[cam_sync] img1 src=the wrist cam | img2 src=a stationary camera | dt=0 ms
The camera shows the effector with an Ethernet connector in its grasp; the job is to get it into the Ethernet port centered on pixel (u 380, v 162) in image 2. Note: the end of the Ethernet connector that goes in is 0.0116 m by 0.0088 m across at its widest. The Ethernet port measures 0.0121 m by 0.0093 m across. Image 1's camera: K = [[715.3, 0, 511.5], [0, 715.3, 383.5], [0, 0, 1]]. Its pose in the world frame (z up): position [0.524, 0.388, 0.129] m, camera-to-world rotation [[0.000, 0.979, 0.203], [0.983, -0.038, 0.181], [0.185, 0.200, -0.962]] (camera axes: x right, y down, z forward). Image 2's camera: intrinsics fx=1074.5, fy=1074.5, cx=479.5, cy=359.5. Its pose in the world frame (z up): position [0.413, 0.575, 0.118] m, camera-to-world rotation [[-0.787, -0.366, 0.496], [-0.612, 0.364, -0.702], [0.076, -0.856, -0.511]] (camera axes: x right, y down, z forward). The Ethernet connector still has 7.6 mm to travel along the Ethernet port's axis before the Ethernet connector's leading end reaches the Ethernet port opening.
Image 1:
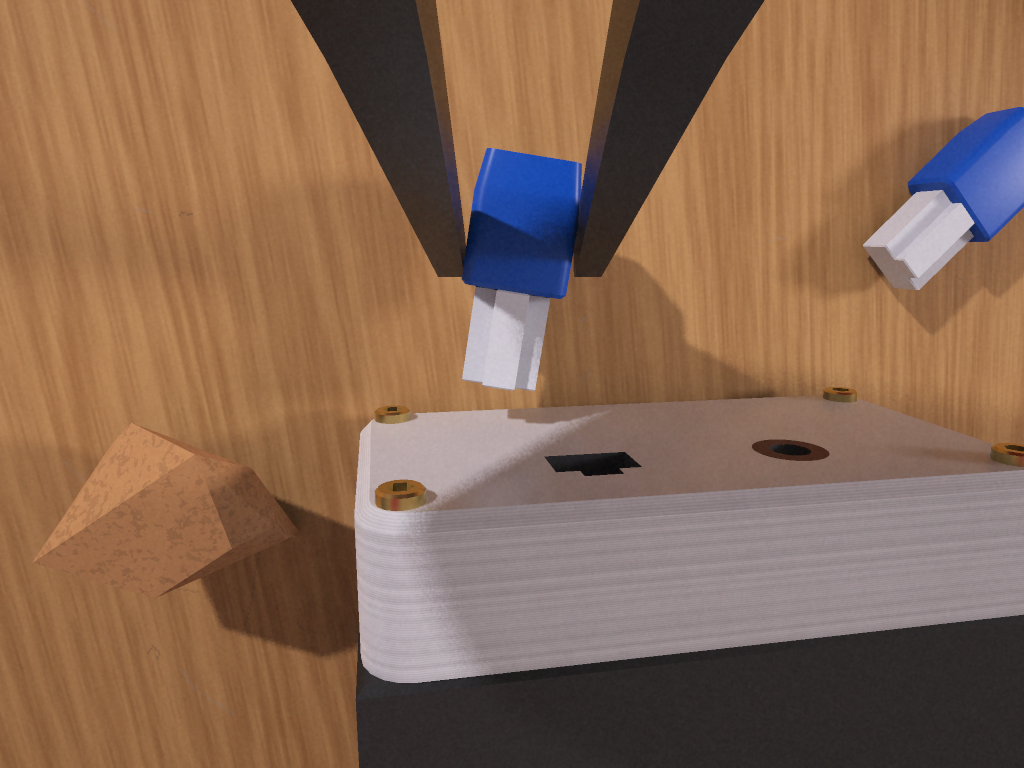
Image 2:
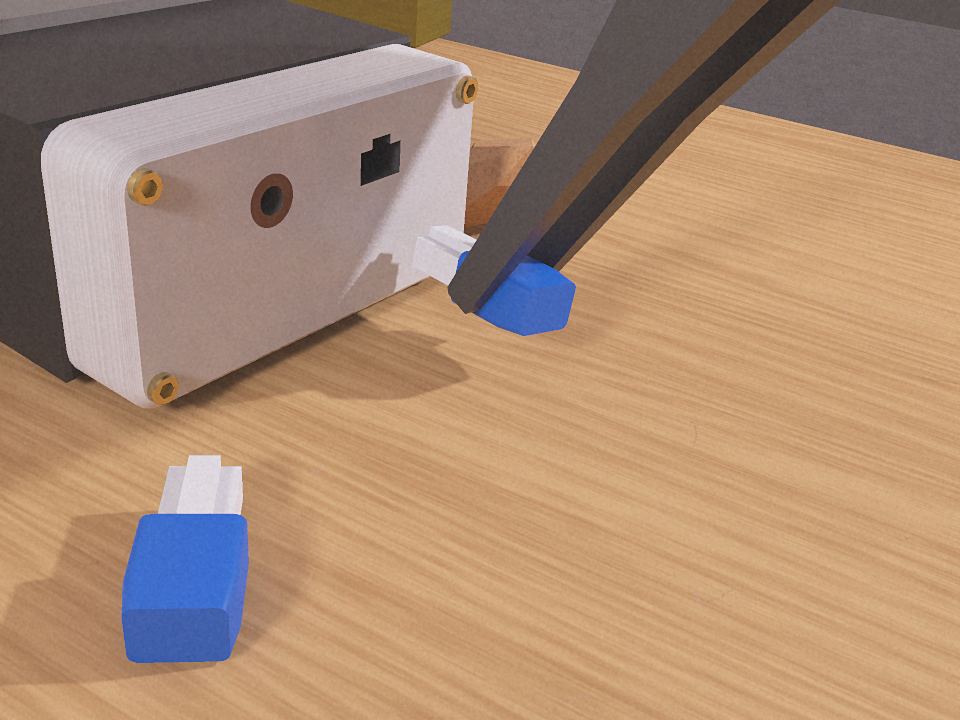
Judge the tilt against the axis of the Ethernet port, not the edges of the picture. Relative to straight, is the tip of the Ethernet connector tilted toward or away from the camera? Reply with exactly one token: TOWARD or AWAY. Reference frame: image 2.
AWAY
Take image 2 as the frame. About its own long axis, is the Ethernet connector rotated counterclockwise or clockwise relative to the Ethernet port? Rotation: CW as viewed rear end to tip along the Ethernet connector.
Clockwise
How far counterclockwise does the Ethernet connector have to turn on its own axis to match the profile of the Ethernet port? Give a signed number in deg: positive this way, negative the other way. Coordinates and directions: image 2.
11
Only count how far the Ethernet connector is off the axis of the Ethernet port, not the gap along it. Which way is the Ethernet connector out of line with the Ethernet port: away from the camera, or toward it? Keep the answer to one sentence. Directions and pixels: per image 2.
It is out of line away from the camera.
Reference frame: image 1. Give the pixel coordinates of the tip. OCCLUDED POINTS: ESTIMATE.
[498, 382]
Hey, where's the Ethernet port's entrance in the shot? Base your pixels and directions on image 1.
[592, 461]
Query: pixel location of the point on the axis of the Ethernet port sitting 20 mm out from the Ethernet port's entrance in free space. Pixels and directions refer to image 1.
[595, 318]
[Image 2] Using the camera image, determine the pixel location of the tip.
[433, 249]
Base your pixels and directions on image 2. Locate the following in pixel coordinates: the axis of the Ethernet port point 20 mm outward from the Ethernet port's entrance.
[455, 190]
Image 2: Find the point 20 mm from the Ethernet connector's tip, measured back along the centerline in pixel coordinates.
[496, 282]
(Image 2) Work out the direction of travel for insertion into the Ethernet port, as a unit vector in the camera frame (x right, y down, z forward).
[-0.79, -0.37, 0.50]
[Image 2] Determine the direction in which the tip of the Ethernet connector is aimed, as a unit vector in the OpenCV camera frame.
[-0.68, -0.41, 0.61]
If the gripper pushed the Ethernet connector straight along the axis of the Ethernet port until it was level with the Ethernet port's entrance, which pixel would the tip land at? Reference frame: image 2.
[407, 238]
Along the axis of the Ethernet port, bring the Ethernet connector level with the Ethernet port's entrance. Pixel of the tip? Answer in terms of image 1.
[499, 427]
